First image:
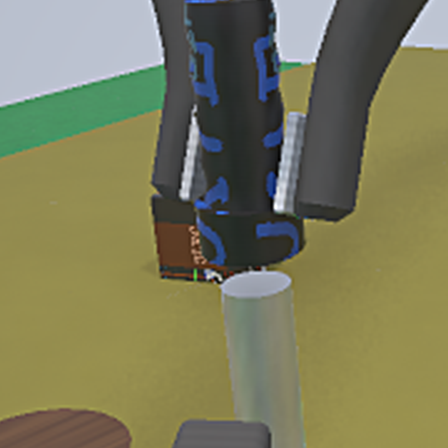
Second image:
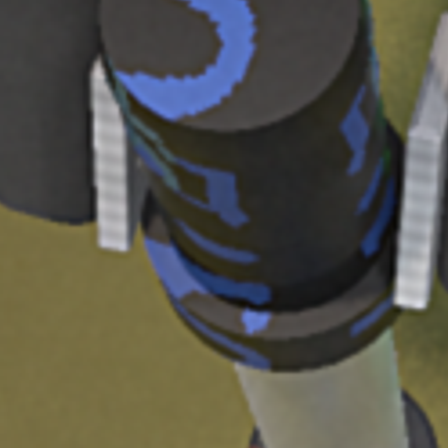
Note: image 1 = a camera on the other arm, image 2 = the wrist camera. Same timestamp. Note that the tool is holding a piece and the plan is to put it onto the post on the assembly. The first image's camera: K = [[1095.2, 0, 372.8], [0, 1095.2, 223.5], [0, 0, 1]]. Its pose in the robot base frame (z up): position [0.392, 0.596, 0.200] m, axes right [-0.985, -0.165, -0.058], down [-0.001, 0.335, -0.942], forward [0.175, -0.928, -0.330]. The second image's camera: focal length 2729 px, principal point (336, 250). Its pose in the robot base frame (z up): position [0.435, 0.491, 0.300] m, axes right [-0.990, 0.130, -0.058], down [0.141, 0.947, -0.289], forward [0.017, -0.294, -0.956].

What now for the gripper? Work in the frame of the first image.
It's lined up and straight, so push it straight on.
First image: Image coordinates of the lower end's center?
(253, 249)
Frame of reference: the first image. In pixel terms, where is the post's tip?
(255, 283)
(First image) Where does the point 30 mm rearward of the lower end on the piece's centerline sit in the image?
(234, 59)
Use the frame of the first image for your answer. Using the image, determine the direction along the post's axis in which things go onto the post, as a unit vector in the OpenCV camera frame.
[0.06, 0.94, 0.33]
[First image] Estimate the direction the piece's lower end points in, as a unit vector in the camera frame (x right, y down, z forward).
[0.06, 0.94, 0.33]
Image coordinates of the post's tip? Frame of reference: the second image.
(293, 273)
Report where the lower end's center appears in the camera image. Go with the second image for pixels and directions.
(290, 245)
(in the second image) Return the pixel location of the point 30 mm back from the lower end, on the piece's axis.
(246, 75)
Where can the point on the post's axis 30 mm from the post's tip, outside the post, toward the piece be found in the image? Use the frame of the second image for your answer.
(252, 114)
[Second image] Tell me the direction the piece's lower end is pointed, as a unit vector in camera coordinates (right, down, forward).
[0.06, 0.29, 0.96]
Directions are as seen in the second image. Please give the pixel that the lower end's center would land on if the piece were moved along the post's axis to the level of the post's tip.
(297, 272)
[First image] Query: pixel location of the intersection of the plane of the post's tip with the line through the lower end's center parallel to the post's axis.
(257, 283)
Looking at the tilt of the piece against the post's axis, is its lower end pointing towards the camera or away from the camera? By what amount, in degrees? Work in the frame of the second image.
0°
